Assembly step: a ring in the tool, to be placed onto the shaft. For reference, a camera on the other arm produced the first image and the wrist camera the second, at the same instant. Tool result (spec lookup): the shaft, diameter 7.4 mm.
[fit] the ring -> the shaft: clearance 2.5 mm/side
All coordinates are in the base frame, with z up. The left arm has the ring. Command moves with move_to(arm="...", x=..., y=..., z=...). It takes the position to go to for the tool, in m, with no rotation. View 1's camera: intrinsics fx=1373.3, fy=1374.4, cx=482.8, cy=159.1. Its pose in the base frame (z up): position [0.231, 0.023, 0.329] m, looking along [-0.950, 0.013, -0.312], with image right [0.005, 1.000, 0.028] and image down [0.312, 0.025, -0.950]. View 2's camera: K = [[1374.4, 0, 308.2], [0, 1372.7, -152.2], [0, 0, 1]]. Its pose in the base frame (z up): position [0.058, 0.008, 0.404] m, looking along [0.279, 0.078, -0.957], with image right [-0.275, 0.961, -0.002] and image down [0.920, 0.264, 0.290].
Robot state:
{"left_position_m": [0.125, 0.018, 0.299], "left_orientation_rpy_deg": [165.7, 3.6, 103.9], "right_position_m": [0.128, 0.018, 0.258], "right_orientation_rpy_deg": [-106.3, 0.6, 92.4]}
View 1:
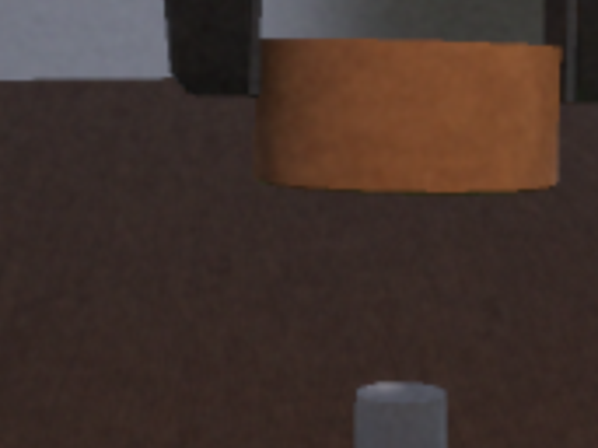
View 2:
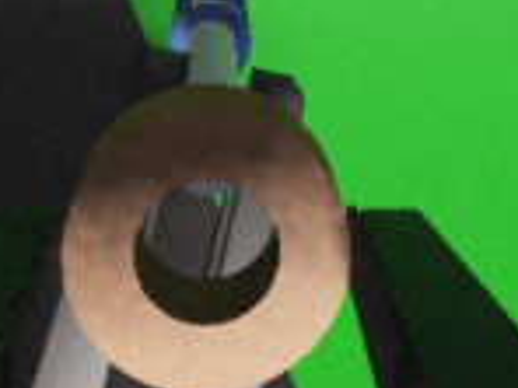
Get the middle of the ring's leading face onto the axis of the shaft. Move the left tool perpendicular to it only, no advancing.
move_to(arm="left", x=0.125, y=0.018, z=0.299)
